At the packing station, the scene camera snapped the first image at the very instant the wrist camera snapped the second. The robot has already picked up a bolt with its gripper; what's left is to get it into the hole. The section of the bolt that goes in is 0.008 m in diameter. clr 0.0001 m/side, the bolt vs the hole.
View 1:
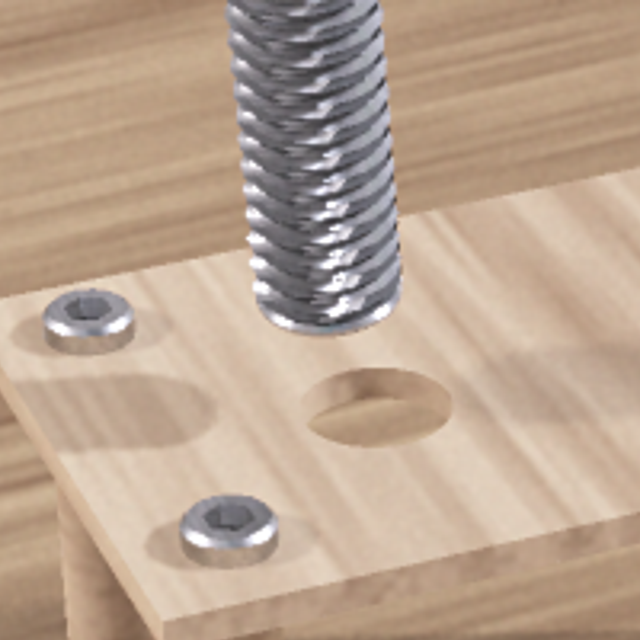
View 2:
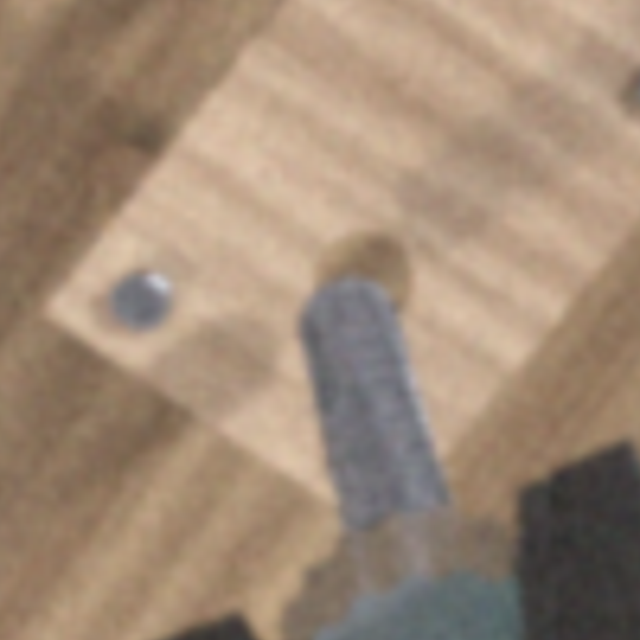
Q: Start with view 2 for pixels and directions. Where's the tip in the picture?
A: [347, 321]

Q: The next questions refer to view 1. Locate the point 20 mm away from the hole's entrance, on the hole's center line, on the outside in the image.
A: [366, 65]

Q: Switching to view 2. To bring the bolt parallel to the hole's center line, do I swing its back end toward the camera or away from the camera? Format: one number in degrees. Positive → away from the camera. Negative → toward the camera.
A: -5

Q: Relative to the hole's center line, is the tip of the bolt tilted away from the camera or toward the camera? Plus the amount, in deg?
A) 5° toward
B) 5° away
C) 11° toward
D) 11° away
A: A

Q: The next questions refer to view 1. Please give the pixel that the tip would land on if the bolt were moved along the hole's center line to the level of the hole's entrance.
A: [333, 405]

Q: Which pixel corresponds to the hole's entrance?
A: [376, 407]

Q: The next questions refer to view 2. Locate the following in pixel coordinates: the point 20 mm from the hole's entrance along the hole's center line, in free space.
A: [396, 376]

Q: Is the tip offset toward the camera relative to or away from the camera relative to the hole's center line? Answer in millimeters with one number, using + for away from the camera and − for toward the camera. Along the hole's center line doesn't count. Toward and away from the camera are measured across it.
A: 0.4

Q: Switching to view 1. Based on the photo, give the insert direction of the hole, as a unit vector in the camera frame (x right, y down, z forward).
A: [0.01, 0.79, 0.62]

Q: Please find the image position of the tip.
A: [329, 298]

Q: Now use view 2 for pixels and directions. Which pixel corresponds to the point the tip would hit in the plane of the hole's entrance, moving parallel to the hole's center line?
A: [338, 291]

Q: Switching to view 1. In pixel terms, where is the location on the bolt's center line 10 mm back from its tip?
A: [315, 133]

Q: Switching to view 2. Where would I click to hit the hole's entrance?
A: [363, 278]

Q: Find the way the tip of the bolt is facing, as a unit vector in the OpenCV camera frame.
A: [-0.14, -0.49, 0.86]

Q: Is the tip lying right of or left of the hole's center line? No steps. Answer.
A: Left

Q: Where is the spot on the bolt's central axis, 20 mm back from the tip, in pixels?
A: [379, 448]
